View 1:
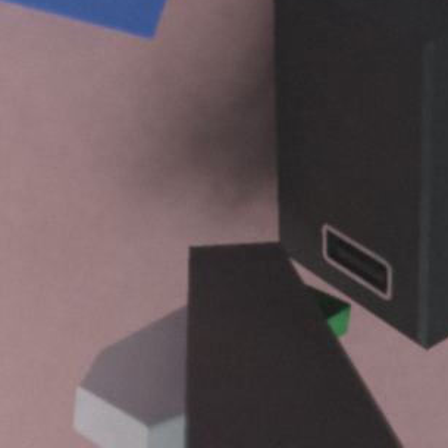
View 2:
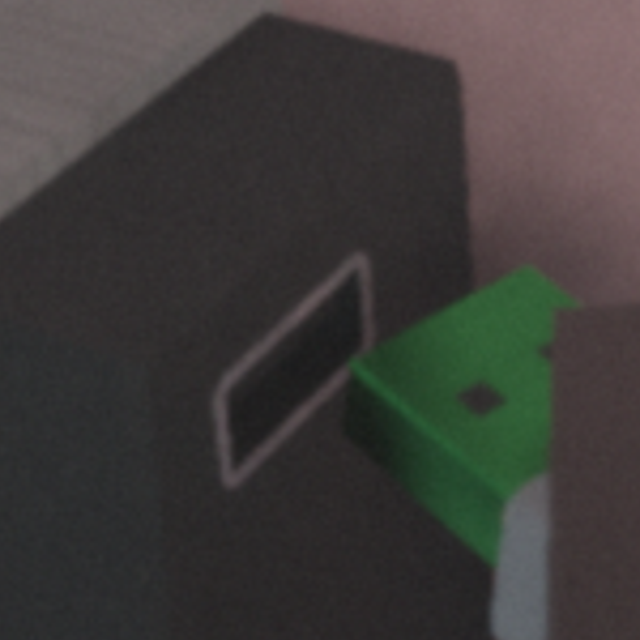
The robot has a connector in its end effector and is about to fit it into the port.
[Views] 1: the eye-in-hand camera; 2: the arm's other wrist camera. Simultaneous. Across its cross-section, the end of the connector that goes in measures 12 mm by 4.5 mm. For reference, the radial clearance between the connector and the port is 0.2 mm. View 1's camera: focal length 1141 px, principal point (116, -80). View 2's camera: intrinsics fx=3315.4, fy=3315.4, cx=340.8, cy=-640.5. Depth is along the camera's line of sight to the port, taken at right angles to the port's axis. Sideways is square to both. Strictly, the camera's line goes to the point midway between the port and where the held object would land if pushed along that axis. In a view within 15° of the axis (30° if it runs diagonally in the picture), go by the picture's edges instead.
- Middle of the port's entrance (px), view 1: (356, 261)
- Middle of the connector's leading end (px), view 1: (313, 301)
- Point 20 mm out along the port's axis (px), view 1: (248, 314)
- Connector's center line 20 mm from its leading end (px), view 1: (232, 351)
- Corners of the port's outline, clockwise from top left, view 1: (326, 227), (387, 266), (387, 296), (326, 256)
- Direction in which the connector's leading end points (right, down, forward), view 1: [0.65, -0.07, 0.76]
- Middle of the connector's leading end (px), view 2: (434, 345)
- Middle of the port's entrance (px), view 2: (296, 366)
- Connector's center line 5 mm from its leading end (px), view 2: (506, 404)
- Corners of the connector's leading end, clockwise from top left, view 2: (345, 359), (528, 260), (518, 333), (337, 433)
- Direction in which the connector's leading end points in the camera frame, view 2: [-0.66, -0.36, 0.66]
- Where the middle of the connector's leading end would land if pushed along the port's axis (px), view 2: (295, 302)
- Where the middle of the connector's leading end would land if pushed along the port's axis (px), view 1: (354, 280)
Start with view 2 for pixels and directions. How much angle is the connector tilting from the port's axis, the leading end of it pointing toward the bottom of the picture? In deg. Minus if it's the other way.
-19
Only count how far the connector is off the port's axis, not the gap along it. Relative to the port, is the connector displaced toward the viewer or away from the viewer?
Toward the viewer
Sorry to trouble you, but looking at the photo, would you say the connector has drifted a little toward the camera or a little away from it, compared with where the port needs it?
toward
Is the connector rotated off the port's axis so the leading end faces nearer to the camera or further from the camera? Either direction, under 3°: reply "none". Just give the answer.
Further
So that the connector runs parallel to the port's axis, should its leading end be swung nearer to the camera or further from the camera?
Nearer
